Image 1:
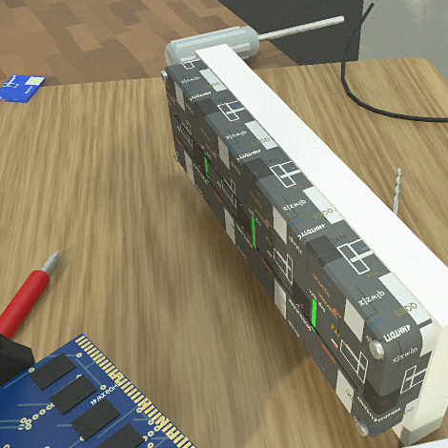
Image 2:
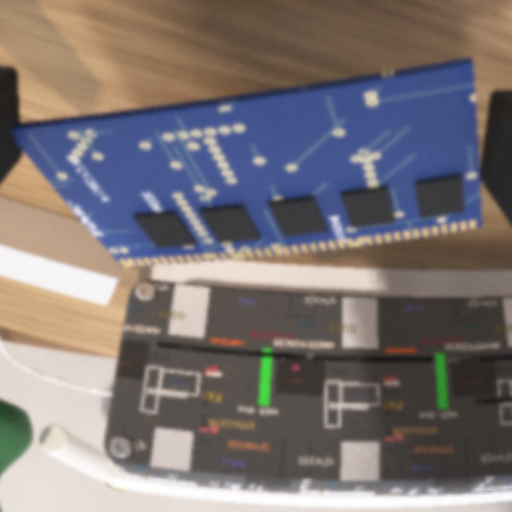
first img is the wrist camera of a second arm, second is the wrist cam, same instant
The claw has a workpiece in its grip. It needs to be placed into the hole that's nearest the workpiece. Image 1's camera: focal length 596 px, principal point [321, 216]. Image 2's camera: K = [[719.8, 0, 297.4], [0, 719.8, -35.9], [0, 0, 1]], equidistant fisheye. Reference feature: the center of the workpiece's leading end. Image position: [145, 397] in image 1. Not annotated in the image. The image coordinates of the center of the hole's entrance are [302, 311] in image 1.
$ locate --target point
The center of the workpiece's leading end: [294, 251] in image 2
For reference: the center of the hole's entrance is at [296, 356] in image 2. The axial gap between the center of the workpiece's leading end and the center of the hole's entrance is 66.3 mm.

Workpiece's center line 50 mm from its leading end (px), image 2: [226, 113]
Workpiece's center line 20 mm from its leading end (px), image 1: [95, 436]
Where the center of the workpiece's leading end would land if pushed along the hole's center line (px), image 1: [308, 322]
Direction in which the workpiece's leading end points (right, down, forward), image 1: [0.67, -0.47, 0.57]
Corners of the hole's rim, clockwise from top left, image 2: [163, 341], [428, 356], [428, 362], [162, 347]
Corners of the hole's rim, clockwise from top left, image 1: [258, 247], [356, 386], [356, 389], [258, 250]
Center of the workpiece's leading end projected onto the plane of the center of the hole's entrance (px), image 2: [279, 351]
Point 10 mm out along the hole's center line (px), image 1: [280, 321]
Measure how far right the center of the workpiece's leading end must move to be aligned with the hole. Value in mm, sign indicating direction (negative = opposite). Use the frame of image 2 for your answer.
5.2
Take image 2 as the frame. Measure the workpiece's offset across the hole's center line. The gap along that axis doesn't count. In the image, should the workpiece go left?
No
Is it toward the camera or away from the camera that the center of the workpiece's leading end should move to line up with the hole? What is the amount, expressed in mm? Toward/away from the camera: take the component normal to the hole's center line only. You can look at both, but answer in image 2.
Toward, 0.5 mm
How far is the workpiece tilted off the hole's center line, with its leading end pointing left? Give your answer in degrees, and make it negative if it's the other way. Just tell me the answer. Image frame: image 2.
-17
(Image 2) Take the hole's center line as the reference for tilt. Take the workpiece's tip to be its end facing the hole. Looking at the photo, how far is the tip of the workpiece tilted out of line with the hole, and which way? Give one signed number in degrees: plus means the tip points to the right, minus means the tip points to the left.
17°
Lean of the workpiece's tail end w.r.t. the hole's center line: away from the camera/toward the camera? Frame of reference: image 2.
Toward
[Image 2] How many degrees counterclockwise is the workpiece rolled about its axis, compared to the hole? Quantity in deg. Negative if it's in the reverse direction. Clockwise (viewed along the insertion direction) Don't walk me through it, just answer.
3
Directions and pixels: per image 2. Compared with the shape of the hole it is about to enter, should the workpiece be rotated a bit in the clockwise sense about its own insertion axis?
Yes
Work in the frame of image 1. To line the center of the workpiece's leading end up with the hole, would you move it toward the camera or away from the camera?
Away
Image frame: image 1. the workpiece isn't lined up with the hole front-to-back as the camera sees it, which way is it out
forward, toward the camera
